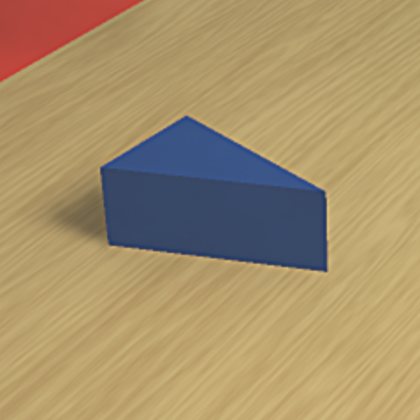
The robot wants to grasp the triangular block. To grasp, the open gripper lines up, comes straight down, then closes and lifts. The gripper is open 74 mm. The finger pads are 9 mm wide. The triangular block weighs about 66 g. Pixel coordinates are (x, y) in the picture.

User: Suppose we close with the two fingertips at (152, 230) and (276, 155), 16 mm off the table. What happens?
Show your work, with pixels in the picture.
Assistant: Way in: clear.
The fingers overlap it by 17 mm from their tips.
Width at the pads: 38 mm
Once gripped, the pads press on it about 20° from head-on.
Weight: about 66 g
Center of mass: (204, 195), 1 mm horizontally from the middle of where it's gripped
The pads can hold that.
Answer: It's held firmly, and lifts cleanly.
